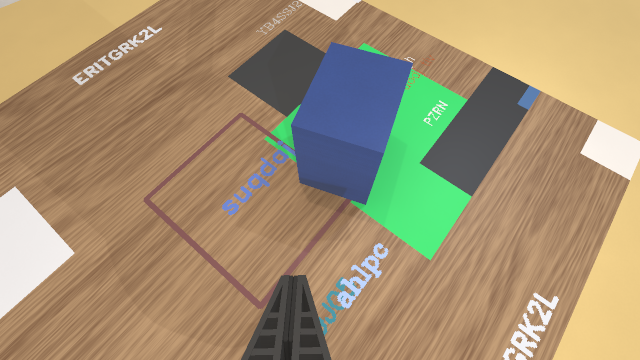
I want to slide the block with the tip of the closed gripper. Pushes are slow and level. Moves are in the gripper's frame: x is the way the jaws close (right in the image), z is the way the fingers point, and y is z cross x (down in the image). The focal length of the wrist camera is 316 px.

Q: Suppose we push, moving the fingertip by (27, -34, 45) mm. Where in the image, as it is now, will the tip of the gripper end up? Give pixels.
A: (355, 158)

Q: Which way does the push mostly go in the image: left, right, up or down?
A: up

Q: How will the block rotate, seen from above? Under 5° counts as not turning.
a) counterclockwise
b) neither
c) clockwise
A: a

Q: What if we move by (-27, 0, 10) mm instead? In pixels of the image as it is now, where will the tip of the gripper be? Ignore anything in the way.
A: (229, 272)
